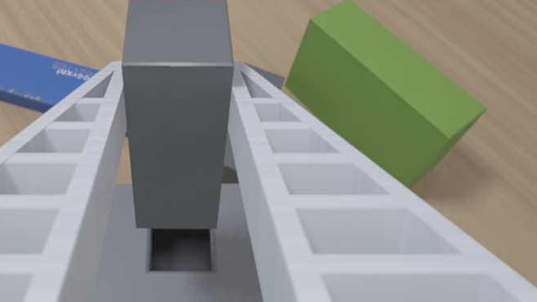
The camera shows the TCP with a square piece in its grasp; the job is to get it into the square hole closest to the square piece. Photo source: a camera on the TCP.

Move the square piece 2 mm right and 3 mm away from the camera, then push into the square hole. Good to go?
Not yet. Swing the square piece's back end 8° towards the camera, pivoting on its tip. Then make that move, and push it straight in.
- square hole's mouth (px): [181, 238]
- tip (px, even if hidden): [176, 195]
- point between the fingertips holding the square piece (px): [177, 82]
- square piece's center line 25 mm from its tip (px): [176, 142]
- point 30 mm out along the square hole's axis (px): [181, 201]
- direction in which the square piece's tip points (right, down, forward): [-0.01, 0.72, 0.70]
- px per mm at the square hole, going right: 2.7
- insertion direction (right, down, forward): [0.00, 0.62, 0.79]
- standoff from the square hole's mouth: 41 mm
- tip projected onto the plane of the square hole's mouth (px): [176, 247]
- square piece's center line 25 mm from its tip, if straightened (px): [176, 152]
